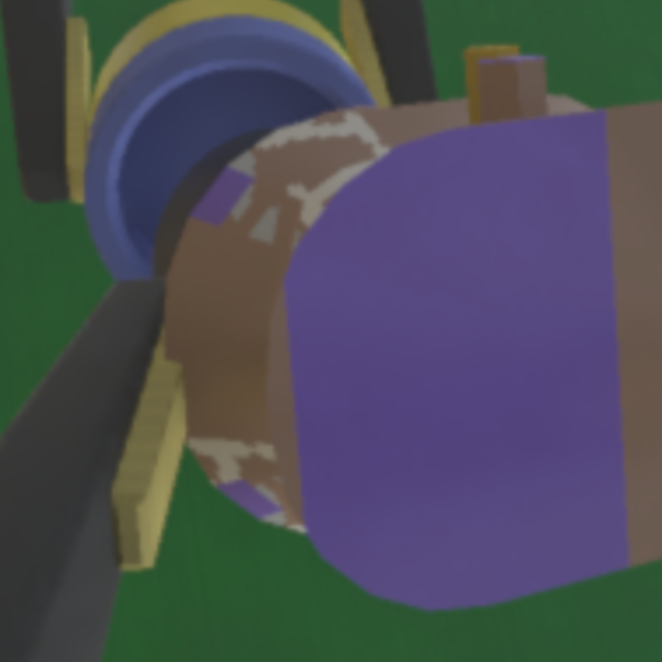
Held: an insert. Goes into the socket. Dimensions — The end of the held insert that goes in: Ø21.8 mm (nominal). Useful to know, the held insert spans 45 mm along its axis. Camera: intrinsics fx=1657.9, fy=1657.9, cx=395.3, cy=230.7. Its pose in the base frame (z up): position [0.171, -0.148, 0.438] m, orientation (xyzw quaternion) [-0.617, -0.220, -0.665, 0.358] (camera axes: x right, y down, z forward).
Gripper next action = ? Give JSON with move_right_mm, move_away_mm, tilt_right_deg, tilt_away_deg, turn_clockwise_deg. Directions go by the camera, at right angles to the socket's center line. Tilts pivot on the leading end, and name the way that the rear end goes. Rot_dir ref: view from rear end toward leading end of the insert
{"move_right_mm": -1.2, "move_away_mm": -1.7, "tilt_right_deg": -20, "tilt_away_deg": 6, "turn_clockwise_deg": 0}
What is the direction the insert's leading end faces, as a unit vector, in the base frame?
[0.50, 0.81, -0.31]
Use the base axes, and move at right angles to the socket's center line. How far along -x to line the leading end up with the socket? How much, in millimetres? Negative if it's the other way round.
1.4
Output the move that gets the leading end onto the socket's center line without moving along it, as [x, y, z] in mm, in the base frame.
[-1.4, 0.7, -1.3]
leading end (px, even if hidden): [274, 258]
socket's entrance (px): [244, 192]
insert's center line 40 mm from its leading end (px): [533, 337]
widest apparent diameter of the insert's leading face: 252 px
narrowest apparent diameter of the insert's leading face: 229 px
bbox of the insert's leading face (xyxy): [154, 133, 386, 382]
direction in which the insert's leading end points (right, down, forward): [-0.46, -0.11, 0.88]
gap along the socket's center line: 14.9 mm
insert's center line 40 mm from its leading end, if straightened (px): [328, 473]
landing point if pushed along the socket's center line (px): [261, 206]
